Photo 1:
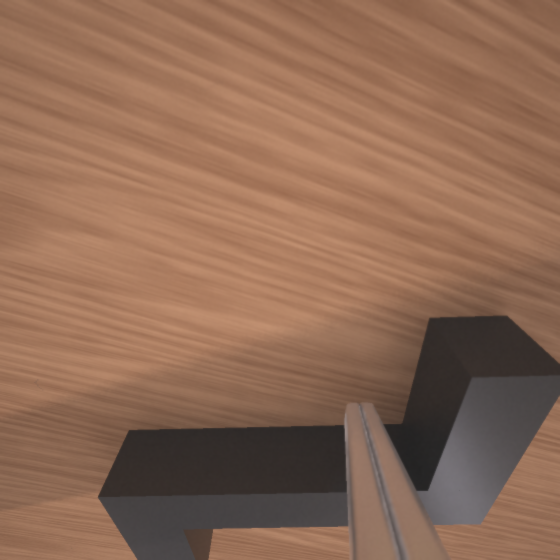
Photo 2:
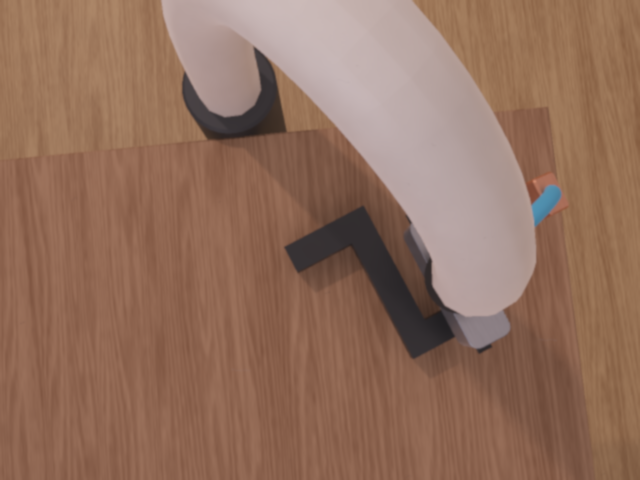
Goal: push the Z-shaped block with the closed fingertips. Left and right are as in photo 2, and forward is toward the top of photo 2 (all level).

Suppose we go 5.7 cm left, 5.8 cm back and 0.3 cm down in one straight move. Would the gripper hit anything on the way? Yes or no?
Yes
